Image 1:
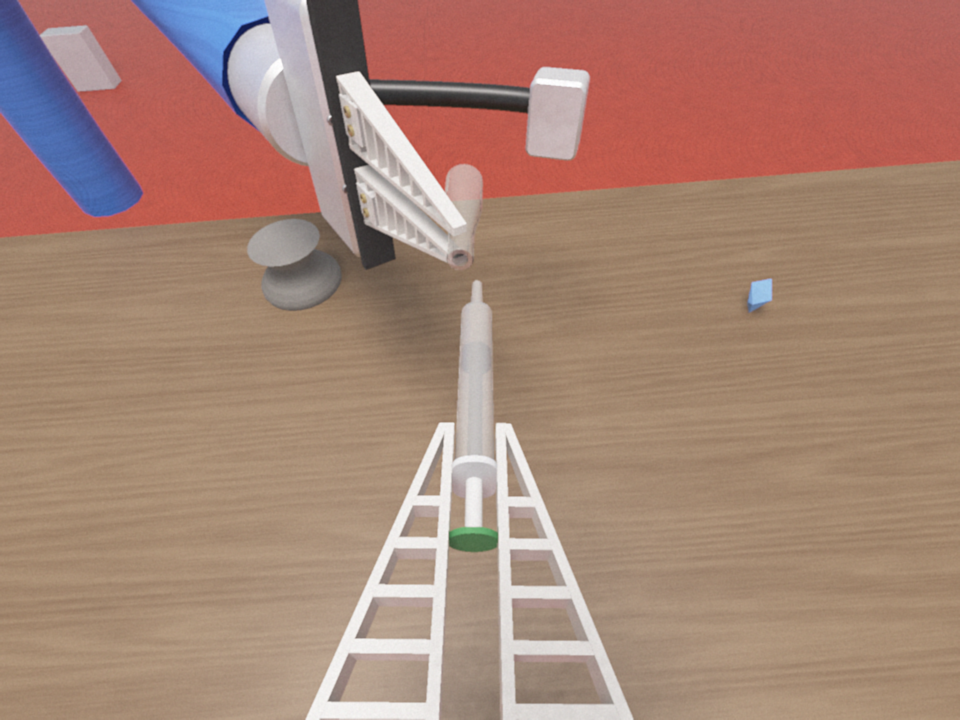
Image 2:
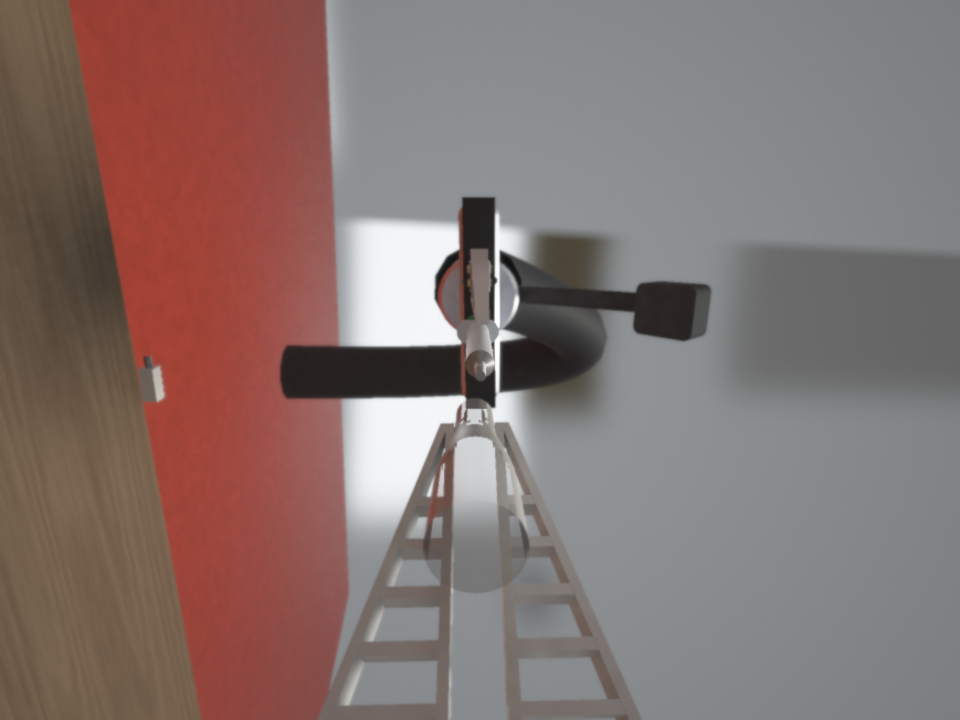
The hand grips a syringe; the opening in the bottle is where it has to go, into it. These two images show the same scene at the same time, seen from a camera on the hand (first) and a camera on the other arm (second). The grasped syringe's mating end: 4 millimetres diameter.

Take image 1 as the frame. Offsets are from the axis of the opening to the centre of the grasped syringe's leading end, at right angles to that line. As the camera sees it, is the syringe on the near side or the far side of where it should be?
the near side
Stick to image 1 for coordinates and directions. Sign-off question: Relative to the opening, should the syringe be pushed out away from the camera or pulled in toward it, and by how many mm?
Out away from the camera, 2 mm
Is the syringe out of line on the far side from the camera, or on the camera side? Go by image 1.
On the camera side, 2 mm.
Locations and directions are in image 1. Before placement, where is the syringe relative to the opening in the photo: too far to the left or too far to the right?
It's too far to the right.
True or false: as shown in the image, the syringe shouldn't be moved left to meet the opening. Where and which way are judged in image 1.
False
